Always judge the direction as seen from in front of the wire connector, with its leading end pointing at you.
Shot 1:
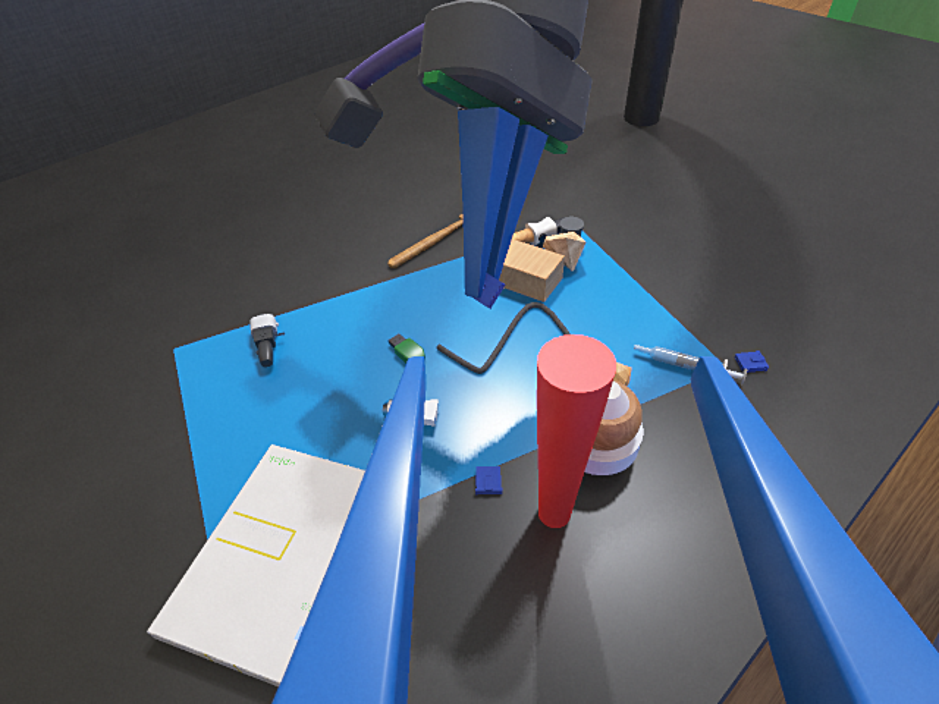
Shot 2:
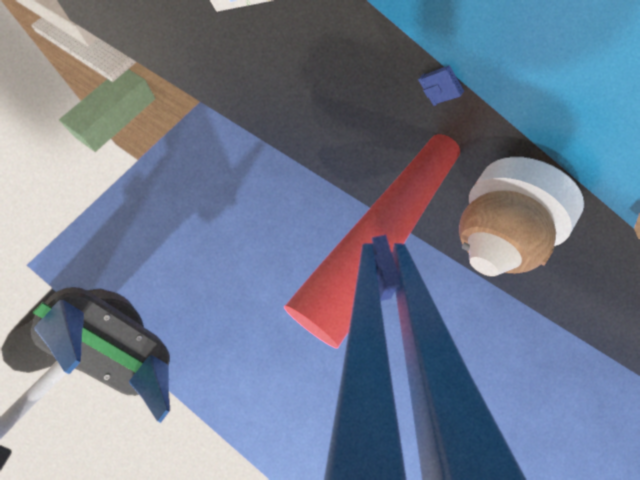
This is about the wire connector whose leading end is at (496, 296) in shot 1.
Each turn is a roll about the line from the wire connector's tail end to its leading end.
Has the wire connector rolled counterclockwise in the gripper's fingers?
no
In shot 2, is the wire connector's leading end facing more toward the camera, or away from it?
away
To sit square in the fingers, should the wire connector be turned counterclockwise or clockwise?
counterclockwise
